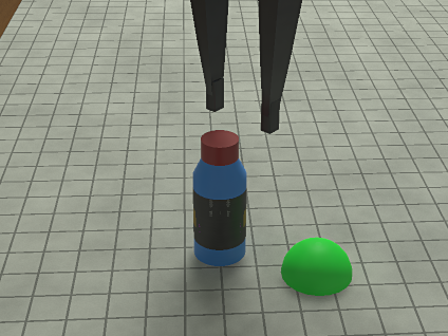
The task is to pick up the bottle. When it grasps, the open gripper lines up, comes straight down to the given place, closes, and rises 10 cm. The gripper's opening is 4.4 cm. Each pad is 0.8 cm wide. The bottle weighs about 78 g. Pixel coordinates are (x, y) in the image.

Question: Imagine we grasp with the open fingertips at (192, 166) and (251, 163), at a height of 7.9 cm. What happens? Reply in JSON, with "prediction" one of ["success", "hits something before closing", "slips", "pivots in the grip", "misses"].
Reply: {"prediction": "success"}
